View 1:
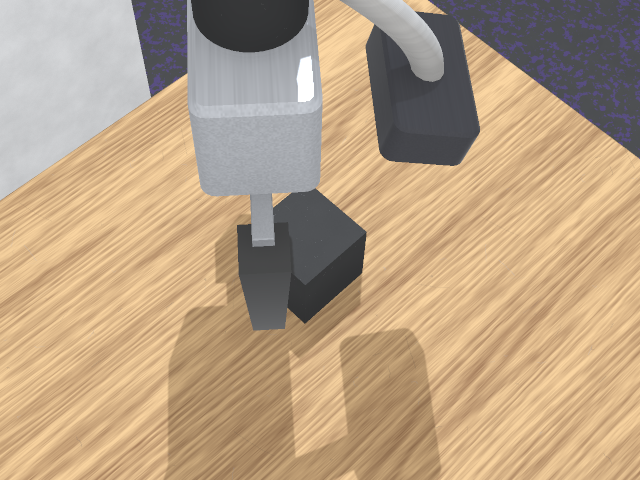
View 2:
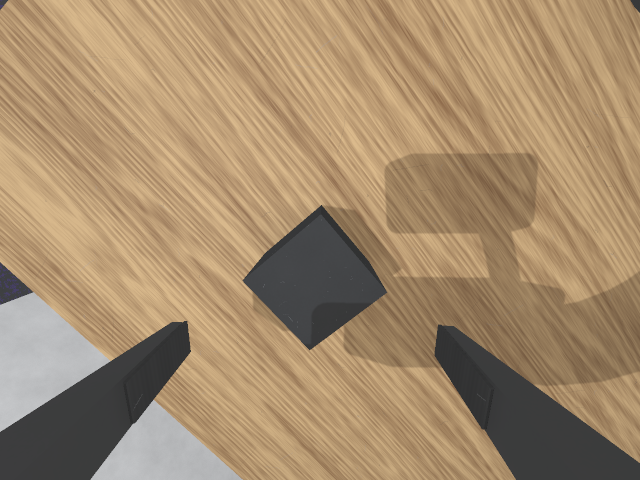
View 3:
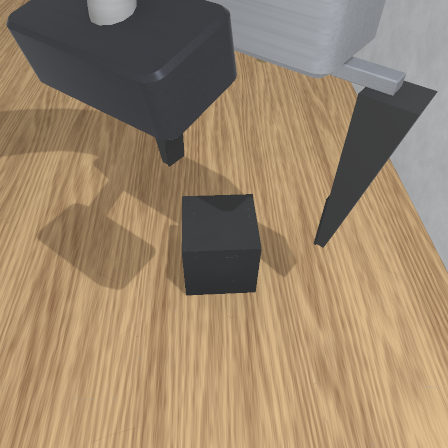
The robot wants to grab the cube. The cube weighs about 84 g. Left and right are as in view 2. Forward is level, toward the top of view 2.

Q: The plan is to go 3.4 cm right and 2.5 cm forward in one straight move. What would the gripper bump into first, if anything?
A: Nothing
